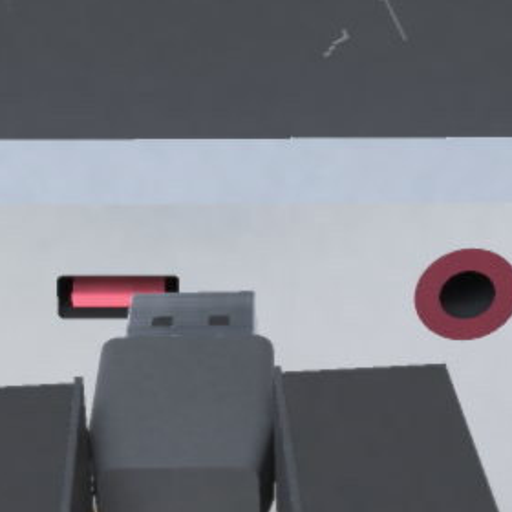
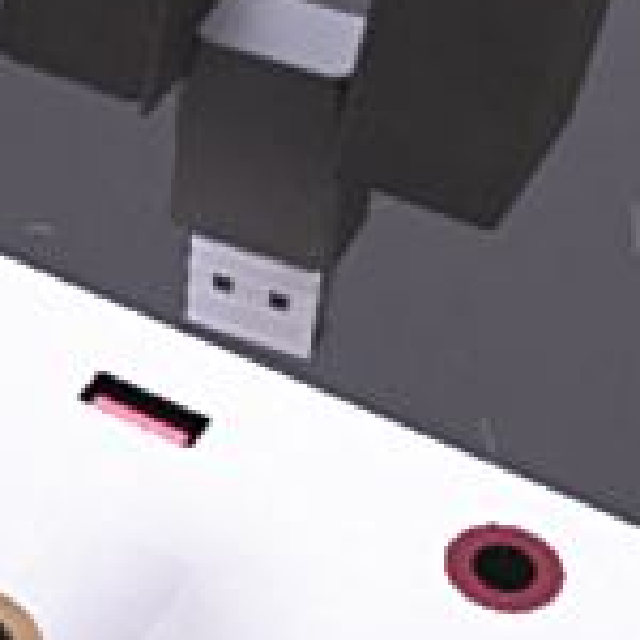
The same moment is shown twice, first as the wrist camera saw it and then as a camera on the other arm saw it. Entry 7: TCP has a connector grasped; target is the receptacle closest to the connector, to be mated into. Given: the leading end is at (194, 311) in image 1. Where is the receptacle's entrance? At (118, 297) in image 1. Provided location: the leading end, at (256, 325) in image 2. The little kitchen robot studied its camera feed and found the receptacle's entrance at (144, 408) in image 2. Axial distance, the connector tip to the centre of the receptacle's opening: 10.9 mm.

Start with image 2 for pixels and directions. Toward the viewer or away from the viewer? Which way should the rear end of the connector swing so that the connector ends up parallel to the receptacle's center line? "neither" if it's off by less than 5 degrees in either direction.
neither
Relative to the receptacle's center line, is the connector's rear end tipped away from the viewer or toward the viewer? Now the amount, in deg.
1.1 degrees away
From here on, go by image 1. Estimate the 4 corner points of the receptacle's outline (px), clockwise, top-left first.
(56, 275), (179, 274), (179, 318), (58, 319)
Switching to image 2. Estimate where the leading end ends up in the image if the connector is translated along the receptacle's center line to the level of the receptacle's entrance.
(240, 410)
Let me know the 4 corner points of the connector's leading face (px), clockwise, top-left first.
(205, 291), (328, 331), (308, 361), (184, 320)
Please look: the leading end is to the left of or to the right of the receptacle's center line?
right
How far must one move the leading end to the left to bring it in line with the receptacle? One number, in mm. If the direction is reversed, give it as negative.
9
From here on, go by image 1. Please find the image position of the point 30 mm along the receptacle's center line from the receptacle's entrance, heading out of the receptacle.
(111, 465)
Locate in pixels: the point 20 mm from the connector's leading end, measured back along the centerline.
(185, 427)
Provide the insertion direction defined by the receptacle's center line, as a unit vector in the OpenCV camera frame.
[0.00, -0.55, 0.84]
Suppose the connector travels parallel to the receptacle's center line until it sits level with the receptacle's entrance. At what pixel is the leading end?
(192, 257)
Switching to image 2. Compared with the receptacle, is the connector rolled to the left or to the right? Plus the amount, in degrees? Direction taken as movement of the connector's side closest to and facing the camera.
2.9 degrees right
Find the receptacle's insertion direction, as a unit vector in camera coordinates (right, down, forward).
[0.01, 0.61, 0.79]
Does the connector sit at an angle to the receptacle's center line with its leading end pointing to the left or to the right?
right
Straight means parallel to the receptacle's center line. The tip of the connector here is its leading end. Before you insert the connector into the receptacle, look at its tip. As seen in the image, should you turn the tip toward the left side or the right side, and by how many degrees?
The left side, 3.0 degrees
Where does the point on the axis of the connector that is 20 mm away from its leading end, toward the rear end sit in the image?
(275, 147)
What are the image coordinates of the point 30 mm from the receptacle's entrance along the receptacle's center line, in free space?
(179, 158)
